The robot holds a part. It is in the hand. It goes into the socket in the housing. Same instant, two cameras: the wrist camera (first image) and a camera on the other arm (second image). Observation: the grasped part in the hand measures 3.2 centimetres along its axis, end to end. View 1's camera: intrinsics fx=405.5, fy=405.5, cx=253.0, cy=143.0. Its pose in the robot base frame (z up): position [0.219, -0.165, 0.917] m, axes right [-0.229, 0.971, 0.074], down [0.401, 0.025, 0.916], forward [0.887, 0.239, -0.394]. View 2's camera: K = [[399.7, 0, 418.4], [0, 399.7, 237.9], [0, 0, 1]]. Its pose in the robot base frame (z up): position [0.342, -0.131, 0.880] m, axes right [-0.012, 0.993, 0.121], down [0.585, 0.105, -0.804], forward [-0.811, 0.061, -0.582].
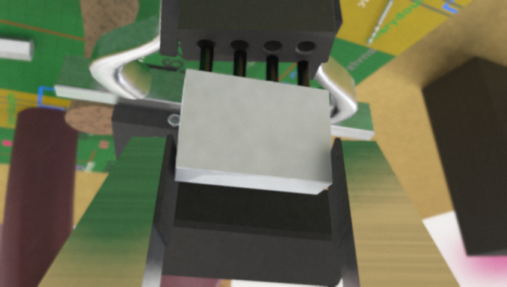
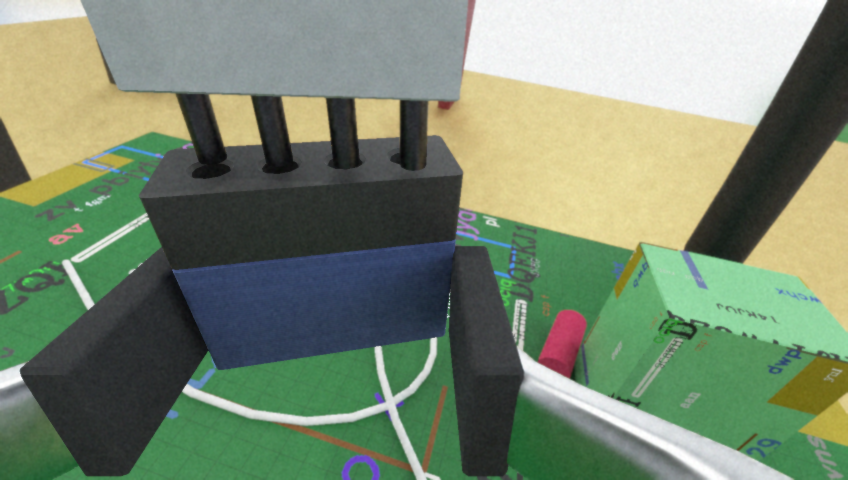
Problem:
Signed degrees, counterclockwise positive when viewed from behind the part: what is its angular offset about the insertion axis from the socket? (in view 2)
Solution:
-13

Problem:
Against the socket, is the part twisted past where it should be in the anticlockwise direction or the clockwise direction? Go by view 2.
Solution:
clockwise

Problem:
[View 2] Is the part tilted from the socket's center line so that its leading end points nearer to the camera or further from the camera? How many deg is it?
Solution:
0 degrees

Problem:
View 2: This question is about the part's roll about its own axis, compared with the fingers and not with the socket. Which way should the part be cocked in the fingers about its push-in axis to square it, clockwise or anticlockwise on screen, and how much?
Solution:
anticlockwise, 13°

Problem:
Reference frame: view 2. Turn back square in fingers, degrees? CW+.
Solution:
-13°

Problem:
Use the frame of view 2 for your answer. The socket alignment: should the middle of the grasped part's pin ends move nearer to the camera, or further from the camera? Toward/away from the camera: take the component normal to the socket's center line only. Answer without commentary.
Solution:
further

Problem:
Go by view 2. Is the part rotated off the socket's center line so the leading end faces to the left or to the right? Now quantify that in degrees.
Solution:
1 degree right
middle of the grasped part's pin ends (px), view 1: (256, 56)
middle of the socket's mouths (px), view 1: (256, 47)
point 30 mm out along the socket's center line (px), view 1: (254, 164)
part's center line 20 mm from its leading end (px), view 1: (254, 130)
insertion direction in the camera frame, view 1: [0.02, -0.92, 0.39]
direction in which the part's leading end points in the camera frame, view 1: [0.03, -0.92, 0.38]
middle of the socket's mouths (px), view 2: (312, 161)
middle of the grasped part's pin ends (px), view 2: (313, 161)
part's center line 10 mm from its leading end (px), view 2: (299, 74)
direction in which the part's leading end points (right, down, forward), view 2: [-0.02, 0.79, 0.61]
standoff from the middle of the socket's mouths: 1 mm
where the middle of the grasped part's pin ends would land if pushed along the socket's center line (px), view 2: (314, 169)
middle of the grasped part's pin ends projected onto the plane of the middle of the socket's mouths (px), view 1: (256, 52)

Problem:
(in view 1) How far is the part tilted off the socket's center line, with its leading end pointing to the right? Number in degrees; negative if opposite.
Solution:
+1
